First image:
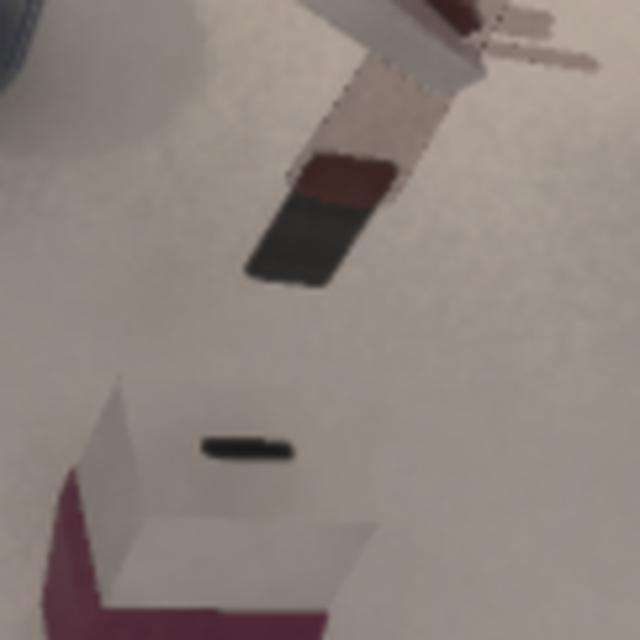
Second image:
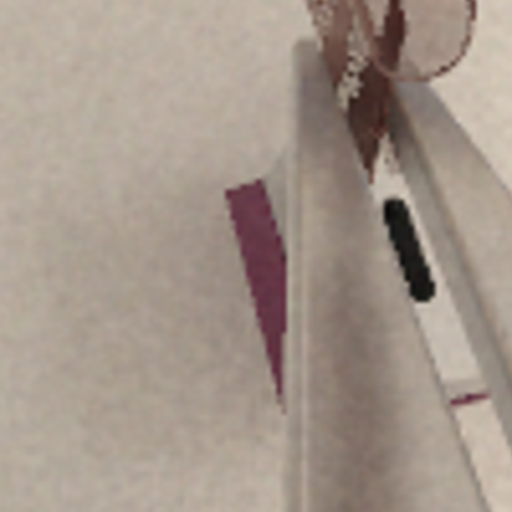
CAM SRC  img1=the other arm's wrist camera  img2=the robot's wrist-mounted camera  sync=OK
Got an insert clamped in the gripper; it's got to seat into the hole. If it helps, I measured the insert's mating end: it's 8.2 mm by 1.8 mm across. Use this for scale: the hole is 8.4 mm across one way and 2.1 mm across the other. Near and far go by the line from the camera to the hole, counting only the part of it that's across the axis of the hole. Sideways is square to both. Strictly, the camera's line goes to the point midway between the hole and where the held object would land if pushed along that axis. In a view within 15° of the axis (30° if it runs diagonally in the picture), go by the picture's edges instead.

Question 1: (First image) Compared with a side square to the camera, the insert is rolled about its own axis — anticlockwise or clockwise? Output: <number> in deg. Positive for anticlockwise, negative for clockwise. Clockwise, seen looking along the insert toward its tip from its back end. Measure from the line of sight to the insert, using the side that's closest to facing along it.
35

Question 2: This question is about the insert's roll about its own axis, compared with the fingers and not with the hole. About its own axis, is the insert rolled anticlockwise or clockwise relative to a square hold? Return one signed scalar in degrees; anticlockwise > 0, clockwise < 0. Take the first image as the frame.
11

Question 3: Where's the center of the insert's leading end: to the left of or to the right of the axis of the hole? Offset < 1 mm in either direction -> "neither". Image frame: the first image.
left

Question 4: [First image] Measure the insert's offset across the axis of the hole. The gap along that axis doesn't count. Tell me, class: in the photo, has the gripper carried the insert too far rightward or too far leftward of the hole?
It has carried it too far leftward.

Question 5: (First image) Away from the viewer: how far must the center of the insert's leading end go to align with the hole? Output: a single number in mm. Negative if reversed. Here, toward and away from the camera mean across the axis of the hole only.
-9.2

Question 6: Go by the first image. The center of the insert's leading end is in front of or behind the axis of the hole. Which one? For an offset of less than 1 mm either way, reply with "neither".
behind

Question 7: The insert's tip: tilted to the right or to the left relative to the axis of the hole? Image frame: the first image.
left

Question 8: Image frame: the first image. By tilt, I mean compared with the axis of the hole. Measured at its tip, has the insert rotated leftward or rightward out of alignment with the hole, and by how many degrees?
Leftward, 4°

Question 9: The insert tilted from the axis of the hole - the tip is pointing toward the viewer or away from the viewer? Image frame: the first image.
toward

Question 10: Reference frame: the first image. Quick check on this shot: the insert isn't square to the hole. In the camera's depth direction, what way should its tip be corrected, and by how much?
Away from the camera, 5°
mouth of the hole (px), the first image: (248,449)
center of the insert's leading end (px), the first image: (285,277)
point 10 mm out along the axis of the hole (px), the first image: (285,379)
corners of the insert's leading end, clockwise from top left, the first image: (243,264), (322,274), (326,289), (247,279)
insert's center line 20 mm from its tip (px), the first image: (387,113)
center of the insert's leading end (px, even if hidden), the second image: (315,225)
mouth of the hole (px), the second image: (407,249)
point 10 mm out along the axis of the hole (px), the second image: (432,222)
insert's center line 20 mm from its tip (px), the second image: (339,137)
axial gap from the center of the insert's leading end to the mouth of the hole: 11.7 mm
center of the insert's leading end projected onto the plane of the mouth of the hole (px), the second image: (293,255)
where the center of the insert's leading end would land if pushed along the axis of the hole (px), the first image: (242,360)
